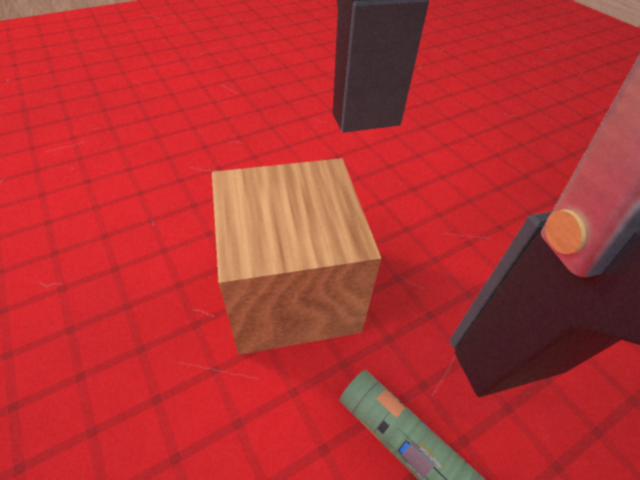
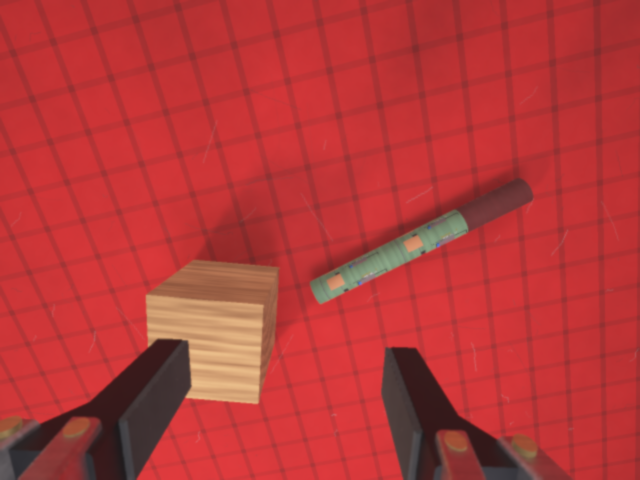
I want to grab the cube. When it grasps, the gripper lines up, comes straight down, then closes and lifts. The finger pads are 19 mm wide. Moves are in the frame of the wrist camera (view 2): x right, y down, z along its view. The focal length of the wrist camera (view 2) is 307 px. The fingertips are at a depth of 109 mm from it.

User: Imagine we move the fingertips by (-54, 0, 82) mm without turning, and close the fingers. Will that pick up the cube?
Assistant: No

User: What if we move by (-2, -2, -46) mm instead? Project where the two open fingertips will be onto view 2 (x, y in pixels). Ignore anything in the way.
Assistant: (82, 445) and (417, 457)

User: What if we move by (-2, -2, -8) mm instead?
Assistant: (172, 366) and (380, 373)

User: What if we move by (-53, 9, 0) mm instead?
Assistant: (41, 389) and (233, 396)

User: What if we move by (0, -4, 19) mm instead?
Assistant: (209, 336) and (373, 341)

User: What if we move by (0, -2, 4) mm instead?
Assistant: (195, 353) and (380, 360)

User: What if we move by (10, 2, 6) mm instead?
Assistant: (223, 362) and (405, 368)

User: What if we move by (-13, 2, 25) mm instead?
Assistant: (184, 343) and (340, 349)
